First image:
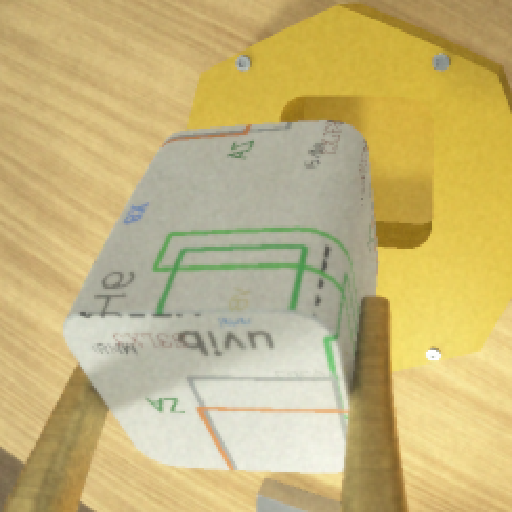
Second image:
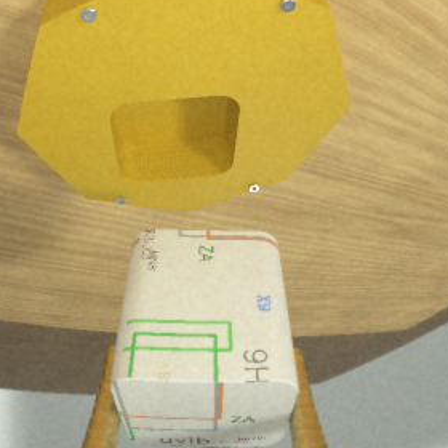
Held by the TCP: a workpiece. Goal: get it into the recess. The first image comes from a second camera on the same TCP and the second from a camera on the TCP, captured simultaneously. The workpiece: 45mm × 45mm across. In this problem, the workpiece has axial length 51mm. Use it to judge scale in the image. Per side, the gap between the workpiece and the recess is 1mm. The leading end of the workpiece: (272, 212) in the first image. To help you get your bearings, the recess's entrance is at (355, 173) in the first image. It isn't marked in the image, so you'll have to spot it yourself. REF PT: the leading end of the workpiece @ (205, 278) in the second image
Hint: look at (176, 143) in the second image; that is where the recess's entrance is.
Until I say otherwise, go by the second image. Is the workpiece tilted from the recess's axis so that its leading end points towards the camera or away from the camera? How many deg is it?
18° away
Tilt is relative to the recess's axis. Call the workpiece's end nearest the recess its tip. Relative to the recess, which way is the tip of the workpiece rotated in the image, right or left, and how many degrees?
Right, 8 degrees
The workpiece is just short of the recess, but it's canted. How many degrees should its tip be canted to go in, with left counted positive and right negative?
+8°
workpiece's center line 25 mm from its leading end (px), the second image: (204, 341)
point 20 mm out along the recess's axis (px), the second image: (181, 186)
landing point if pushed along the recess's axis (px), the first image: (343, 149)
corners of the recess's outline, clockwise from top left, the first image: (278, 95), (435, 98), (432, 251), (288, 240)
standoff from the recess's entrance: 53 mm
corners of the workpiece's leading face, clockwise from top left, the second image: (130, 227), (280, 230), (266, 318), (143, 316)
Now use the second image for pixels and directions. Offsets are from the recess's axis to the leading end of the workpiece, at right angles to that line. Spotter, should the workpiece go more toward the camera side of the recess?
Yes
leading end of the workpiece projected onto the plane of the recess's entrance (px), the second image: (185, 154)
